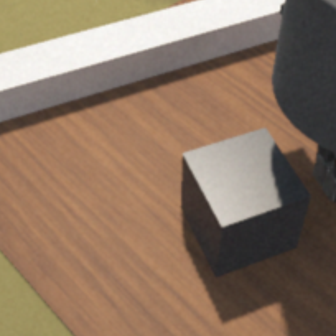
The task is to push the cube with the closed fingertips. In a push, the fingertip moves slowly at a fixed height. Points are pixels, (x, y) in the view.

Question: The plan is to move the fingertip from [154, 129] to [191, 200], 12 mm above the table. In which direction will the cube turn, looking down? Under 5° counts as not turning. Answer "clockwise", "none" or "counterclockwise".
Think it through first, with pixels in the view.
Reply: In the view, it goes mostly down.
The center of mass is at [241, 201]. Projected to the push's height, it's at [239, 211].
The push's line passes left of the center of mass.
Pushing down, left of the center of mass, turns it counterclockwise.
Answer: counterclockwise
